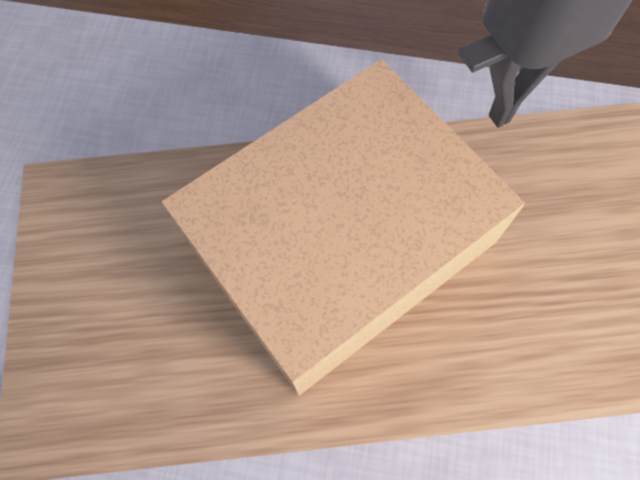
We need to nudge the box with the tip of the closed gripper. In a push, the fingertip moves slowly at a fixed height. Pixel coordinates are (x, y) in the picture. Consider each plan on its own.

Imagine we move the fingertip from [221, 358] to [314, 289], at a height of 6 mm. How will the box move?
It slides, and turns counterclockwise by about 10° (seen from above).

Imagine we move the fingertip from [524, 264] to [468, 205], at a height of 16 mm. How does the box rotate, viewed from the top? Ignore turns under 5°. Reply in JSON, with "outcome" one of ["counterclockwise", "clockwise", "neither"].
{"outcome": "counterclockwise"}

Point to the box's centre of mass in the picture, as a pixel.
[341, 223]

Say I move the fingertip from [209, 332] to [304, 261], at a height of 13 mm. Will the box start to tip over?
No

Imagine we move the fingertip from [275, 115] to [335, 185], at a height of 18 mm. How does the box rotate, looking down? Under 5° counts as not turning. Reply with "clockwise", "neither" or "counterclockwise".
clockwise

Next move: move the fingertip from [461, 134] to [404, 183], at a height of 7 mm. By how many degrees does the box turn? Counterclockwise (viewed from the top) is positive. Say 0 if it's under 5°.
0
